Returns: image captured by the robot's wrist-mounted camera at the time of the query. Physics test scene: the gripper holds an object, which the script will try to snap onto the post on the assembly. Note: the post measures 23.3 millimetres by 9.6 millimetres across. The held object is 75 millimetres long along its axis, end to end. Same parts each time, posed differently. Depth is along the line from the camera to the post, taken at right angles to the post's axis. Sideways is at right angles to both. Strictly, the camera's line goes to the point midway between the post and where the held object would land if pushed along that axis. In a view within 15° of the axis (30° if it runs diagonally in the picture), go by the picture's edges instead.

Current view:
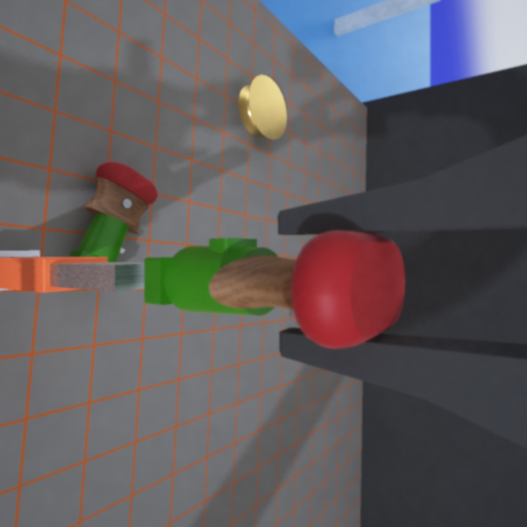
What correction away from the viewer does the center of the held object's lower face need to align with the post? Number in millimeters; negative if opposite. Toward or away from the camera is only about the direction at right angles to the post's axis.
0
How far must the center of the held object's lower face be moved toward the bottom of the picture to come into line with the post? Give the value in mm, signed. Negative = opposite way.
0

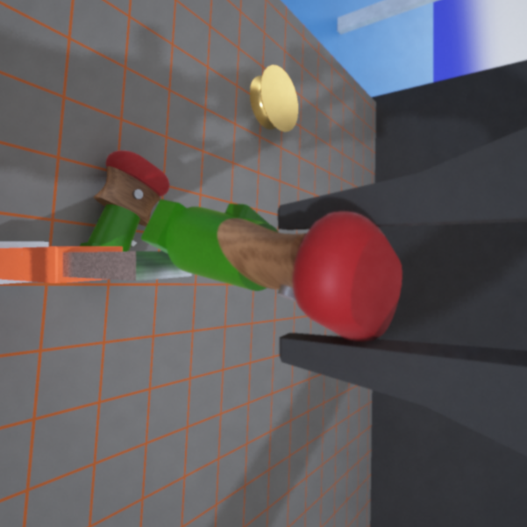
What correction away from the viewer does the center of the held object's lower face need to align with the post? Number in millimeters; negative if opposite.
-3
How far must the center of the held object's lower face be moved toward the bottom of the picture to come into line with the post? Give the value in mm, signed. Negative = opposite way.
+10

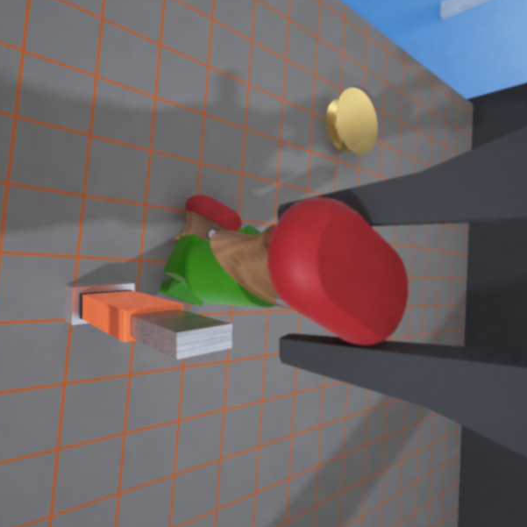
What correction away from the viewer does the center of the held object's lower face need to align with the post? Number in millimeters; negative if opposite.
+10
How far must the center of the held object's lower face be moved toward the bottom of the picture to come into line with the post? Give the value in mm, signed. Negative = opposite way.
+25

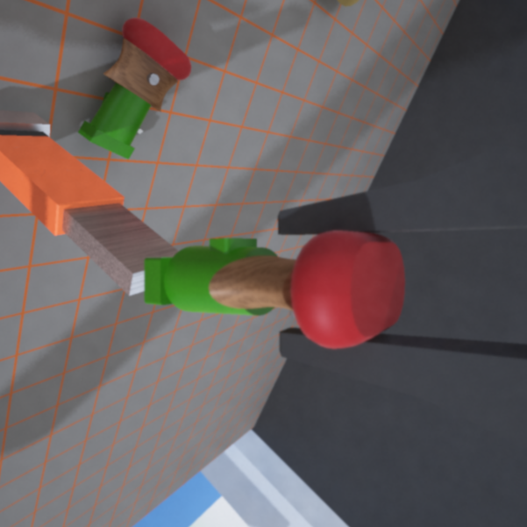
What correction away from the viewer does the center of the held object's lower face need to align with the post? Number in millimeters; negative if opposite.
+4
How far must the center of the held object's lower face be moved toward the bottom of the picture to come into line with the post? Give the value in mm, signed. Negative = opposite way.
+4

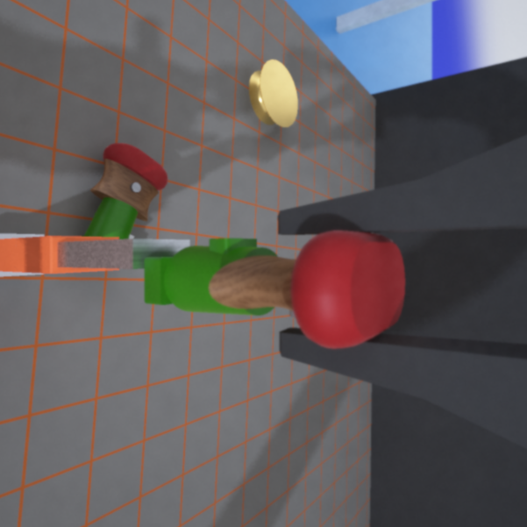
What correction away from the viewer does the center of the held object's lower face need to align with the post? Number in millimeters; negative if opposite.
-7
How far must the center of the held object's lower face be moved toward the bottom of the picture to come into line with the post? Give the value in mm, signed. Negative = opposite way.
-8

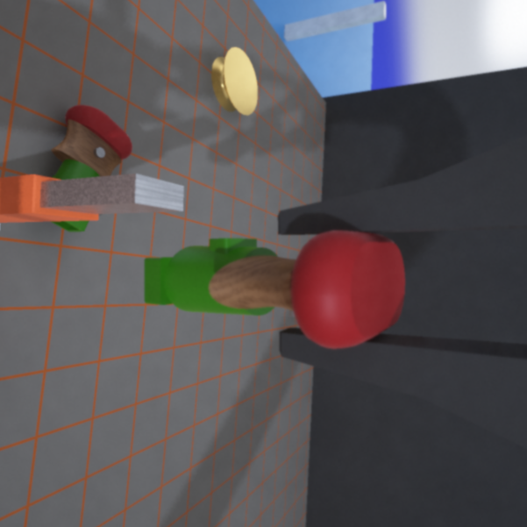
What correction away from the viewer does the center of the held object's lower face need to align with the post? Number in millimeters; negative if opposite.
-3
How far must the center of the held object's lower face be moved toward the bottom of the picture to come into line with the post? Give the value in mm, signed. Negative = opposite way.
-30
